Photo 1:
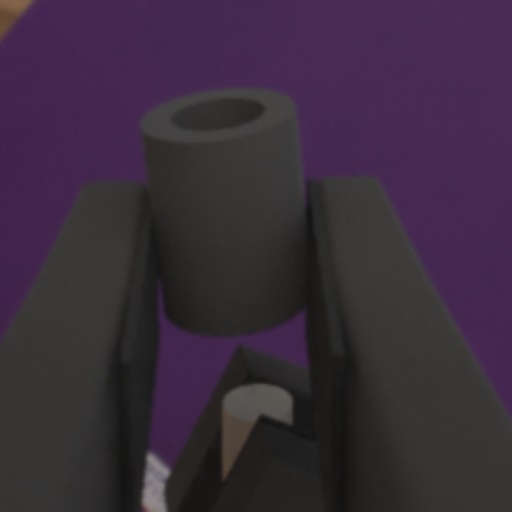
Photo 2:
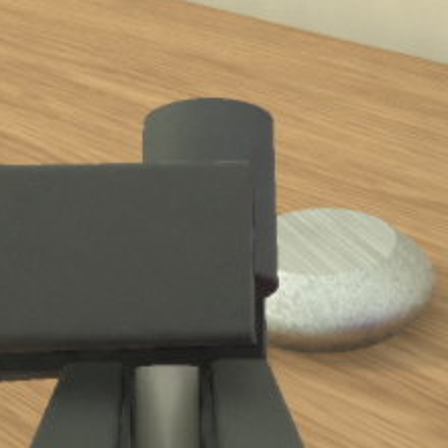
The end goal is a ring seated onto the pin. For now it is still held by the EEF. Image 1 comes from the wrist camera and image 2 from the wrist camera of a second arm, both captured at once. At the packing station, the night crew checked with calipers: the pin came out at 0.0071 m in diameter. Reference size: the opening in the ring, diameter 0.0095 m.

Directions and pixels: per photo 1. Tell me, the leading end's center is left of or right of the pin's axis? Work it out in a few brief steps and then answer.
Leading end at [239, 300], pin at [257, 402]
Gap along the axis ≈ 8.8 mm
Pushed straight on, it lands at [239, 379]
Its miss has a component of 18.1 px left
Scale that way ≈ 9.74 px/mm
Offset = 18.1 / 9.74 = 1.9 mm
So: left
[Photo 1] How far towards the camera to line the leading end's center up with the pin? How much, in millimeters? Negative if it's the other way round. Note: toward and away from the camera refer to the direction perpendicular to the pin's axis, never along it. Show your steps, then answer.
Photo 1: leading end at [239, 300], pin at [257, 402]
Photo 2: leading end at [210, 290], pin at [166, 368]
Let g be the gap along the axis, d the offset away from photo 1's camera, and s the offset to the right in photo 1
s ≈ -1.9 mm
In photo 1 it looks 10.0 mm out along the axis: 0.87 g + 0.5 d = 10.0
In photo 2 it looks 4.9 mm across the axis (right is positive): 0.99 d - 0.14 s = 4.9
Solving: g = 8.8 mm, d = 4.7 mm
So: 4.7
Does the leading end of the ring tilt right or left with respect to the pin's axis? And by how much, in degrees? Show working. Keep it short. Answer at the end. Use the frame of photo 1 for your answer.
Leading end at [239, 300]
20 mm back along its center line: [218, 117]
If it were straight, that would be at [239, 115]
The difference has a component of 20.5 px left
At about 10.0 px/mm, that's 20.5 / 10.0 = 2.0 mm
Its back end leans asin(2.0 / 20) = 6° that way, so its leading end points right
So: 6 degrees right
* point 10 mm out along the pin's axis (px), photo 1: [257, 310]
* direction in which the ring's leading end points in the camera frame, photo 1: [0.09, 0.97, 0.21]
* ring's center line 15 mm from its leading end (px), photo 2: [209, 166]
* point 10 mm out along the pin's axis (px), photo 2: [167, 278]
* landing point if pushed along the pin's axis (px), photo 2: [211, 369]
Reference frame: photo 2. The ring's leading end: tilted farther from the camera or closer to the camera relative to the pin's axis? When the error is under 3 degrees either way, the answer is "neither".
closer
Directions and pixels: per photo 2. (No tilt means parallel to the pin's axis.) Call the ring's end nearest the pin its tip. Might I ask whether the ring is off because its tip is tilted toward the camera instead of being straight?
Yes
